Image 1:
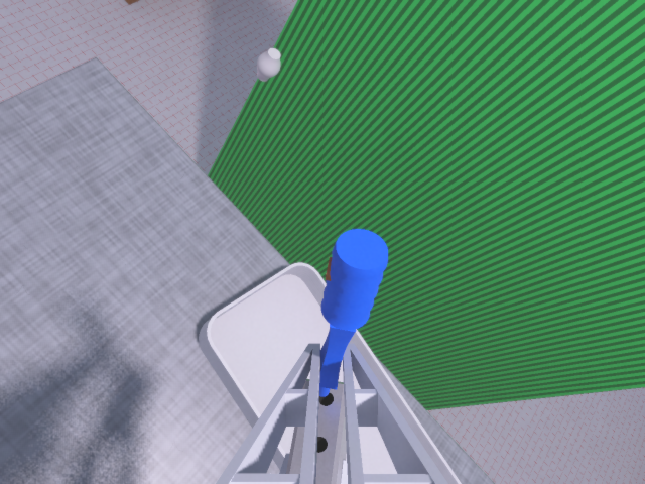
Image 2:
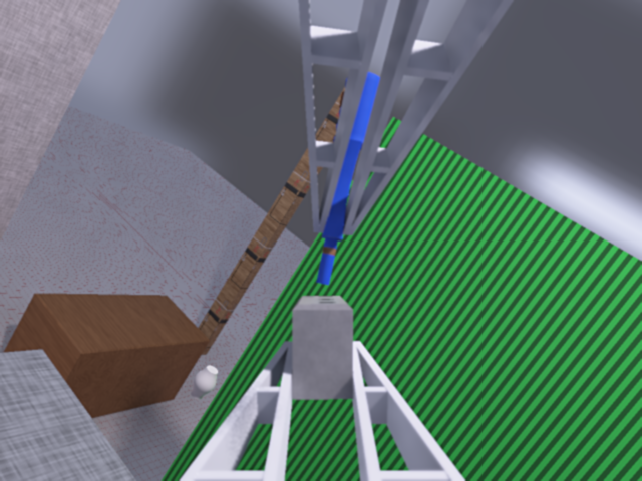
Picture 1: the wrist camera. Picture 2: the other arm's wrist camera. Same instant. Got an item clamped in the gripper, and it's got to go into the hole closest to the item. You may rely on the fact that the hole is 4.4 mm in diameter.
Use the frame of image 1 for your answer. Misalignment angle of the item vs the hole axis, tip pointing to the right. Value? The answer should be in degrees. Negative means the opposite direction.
-11
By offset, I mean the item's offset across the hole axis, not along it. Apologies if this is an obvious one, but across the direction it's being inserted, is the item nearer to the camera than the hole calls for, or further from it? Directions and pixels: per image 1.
further
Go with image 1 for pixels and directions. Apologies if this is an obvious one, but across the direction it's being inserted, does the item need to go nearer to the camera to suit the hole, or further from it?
nearer
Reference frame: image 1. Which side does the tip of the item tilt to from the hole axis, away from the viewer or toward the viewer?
away
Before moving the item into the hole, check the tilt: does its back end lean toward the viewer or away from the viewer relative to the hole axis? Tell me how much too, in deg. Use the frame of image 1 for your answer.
3° toward
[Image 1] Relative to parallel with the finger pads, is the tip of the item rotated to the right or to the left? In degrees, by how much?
8° left
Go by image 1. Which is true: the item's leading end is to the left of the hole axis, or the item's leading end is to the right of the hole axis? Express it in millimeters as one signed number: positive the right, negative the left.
-1
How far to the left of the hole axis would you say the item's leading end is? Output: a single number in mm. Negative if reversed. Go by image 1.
1
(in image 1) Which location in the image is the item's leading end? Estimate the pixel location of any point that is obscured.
[322, 390]
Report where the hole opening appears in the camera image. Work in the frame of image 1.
[326, 399]
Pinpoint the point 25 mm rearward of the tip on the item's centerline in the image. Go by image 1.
[334, 347]
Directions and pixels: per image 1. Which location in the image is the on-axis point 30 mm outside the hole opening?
[316, 345]
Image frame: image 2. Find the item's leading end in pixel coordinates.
[322, 283]
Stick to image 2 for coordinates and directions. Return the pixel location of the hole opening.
[325, 296]
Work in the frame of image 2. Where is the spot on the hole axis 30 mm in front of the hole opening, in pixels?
[325, 195]
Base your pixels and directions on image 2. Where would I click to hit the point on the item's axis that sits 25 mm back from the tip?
[339, 201]
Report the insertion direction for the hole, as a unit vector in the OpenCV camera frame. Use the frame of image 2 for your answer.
[0.00, 1.00, -0.06]
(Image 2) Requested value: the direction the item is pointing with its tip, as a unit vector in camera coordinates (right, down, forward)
[-0.20, 0.98, -0.07]
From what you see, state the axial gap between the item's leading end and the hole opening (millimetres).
4
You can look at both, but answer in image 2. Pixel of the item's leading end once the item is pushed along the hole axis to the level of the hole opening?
[322, 296]
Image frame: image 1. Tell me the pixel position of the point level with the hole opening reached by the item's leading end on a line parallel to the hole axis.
[323, 396]
